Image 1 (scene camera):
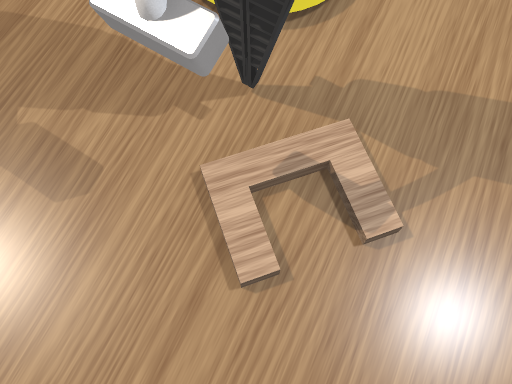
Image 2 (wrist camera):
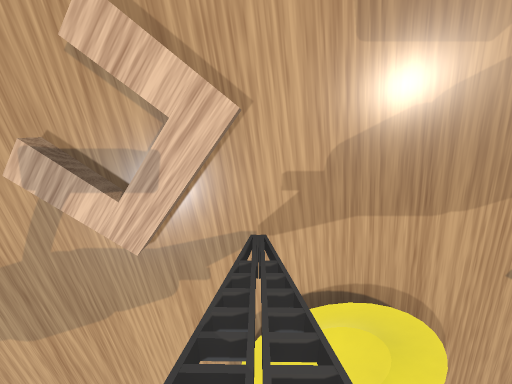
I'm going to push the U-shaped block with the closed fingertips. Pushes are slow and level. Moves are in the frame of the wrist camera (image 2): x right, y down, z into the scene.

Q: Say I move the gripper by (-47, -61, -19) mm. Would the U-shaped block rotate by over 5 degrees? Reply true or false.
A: true
